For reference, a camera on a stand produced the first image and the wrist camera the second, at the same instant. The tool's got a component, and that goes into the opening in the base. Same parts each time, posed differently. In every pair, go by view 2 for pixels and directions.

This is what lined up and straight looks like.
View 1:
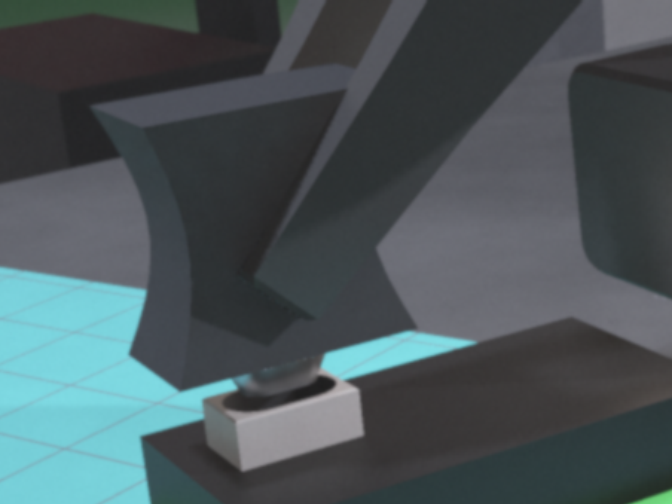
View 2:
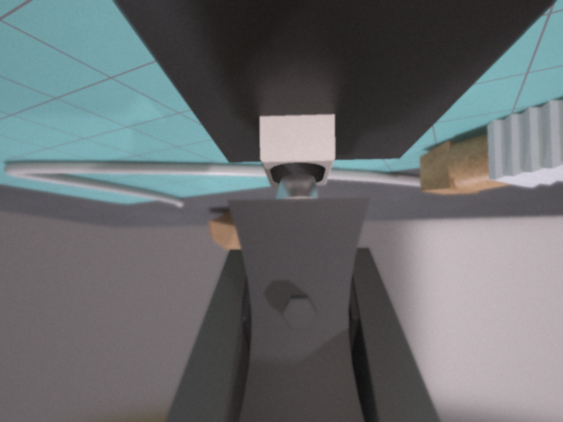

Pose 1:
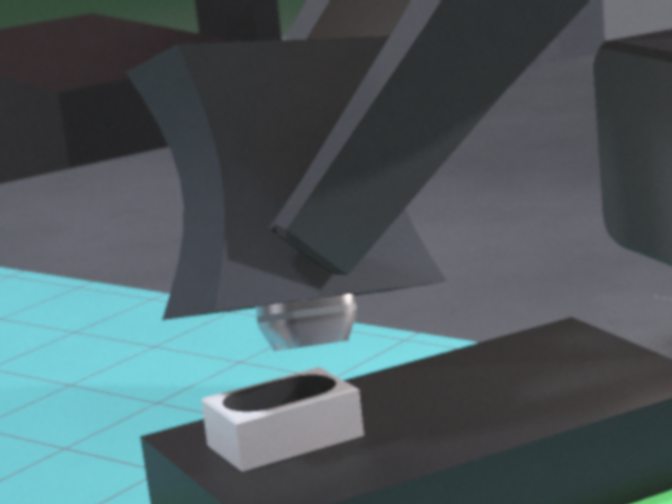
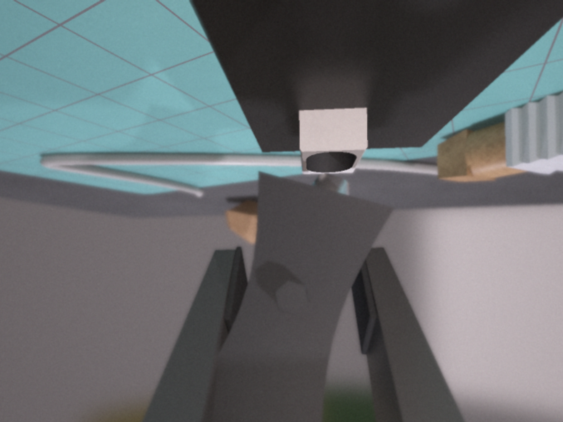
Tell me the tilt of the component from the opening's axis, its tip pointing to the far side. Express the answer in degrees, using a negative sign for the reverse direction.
8
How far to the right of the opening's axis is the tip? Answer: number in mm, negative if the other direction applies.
0.5
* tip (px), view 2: (332, 185)
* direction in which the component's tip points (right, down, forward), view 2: [0.30, -0.95, 0.09]

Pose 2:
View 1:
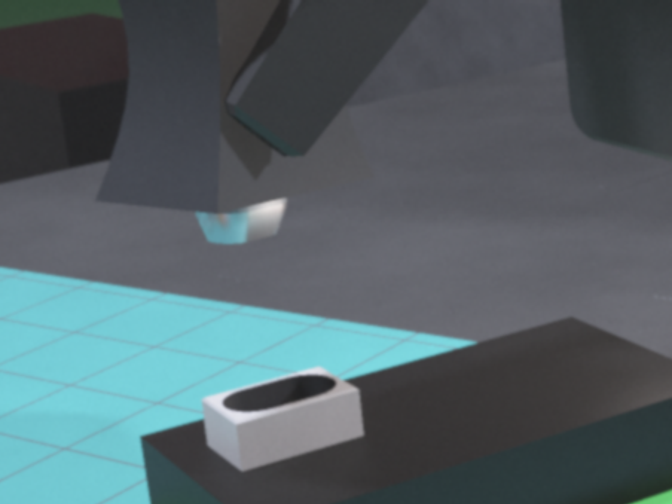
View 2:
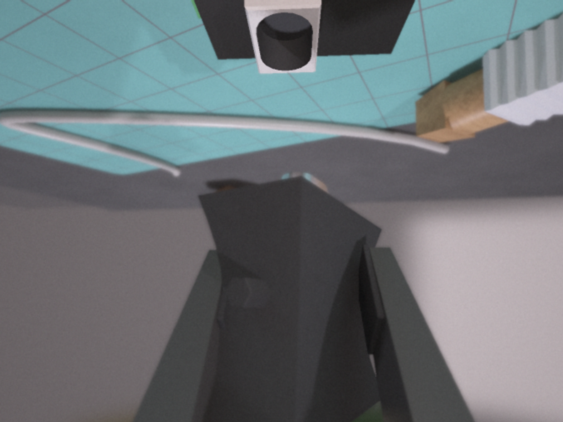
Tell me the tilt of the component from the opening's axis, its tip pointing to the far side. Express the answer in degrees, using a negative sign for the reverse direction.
7
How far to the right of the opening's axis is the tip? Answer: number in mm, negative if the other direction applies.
3.9
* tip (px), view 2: (304, 182)
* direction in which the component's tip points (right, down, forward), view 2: [0.03, -0.99, 0.15]

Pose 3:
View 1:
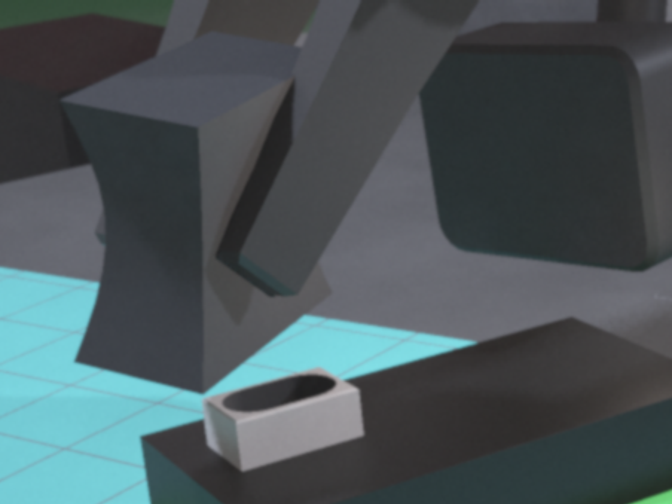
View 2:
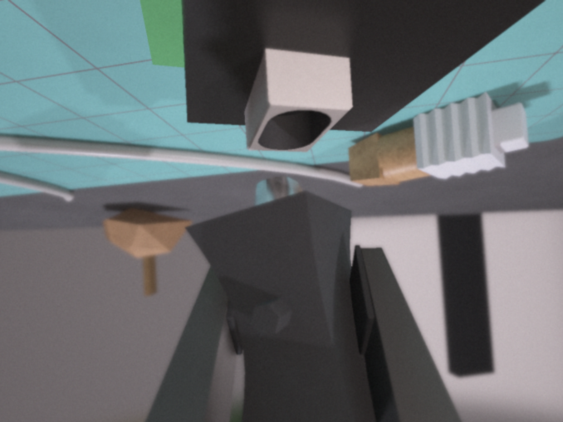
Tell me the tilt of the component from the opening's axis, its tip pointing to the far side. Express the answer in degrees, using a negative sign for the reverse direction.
1
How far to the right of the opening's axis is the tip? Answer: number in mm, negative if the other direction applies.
-3.5
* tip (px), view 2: (278, 183)
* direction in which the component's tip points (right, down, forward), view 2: [-0.22, -0.97, 0.05]

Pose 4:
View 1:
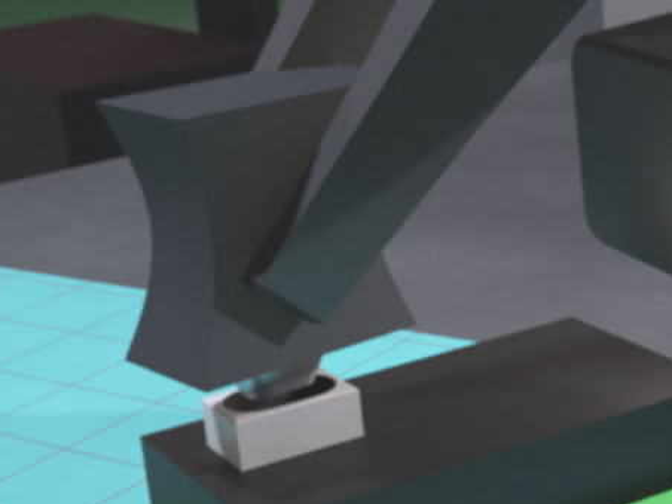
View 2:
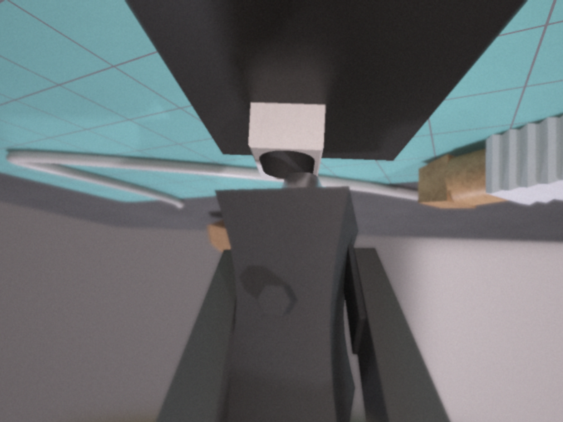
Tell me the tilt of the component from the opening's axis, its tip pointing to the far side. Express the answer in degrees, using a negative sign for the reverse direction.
2
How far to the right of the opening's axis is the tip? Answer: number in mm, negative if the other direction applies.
3.9
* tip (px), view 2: (304, 182)
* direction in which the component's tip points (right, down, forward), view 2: [0.04, -0.99, 0.11]

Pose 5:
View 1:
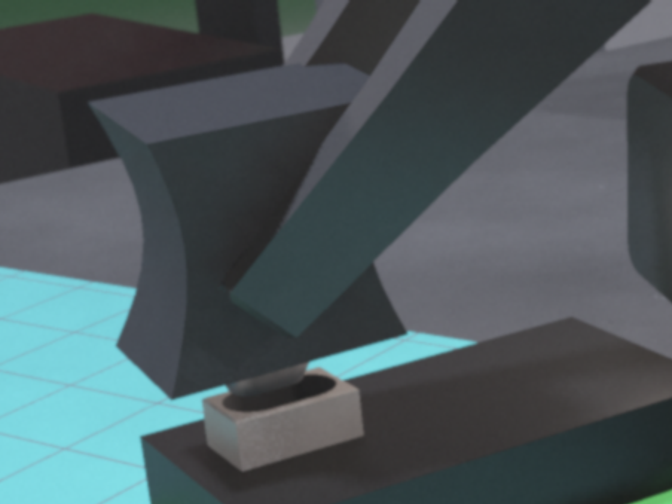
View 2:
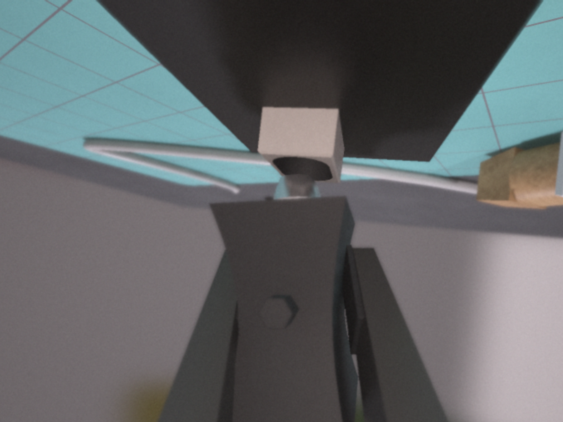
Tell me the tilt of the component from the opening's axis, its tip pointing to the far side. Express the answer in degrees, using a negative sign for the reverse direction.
1
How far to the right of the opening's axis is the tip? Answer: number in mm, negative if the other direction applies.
-0.8
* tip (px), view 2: (299, 181)
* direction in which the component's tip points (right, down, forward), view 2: [-0.01, -1.00, 0.03]
